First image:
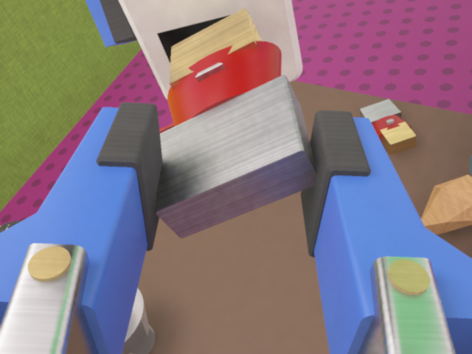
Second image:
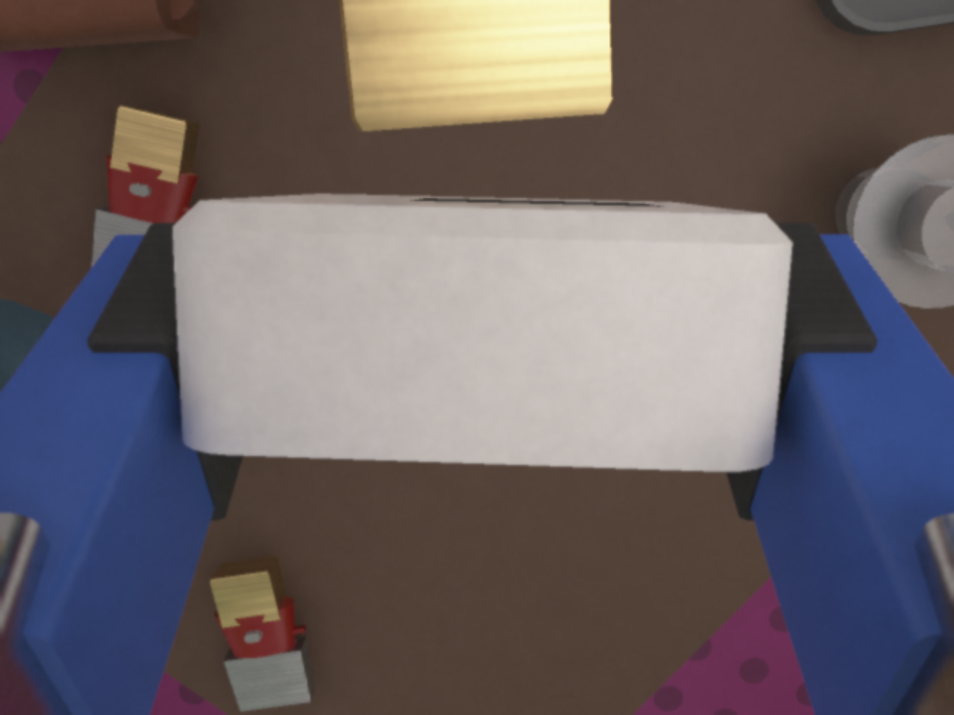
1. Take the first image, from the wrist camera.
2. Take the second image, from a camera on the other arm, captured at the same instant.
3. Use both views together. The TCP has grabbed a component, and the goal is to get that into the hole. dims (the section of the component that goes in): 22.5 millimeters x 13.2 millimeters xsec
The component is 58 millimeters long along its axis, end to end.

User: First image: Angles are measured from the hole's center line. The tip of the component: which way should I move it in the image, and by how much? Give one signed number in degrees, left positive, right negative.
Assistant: -3°

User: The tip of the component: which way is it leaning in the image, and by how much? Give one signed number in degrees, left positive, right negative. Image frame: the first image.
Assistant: 3°

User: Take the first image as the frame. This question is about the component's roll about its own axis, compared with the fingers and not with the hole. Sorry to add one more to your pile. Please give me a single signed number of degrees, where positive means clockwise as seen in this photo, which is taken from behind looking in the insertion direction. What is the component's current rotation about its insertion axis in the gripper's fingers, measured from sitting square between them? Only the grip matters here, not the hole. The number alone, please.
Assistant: -29

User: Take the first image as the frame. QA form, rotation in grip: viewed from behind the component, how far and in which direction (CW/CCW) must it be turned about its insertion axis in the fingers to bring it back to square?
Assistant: 29° CW

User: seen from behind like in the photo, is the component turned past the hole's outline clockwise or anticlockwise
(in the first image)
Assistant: anticlockwise

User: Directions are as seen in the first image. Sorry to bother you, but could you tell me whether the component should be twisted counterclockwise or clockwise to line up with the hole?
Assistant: Clockwise

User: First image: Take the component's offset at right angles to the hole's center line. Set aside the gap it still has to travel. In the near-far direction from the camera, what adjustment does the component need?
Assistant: Move it farther from the camera.

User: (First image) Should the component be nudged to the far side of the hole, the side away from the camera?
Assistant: Yes

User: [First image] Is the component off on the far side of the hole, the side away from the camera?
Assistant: No

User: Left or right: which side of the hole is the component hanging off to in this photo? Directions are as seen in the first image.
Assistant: right

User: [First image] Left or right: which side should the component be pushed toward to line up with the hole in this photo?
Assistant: left

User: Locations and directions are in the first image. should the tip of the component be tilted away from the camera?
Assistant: no
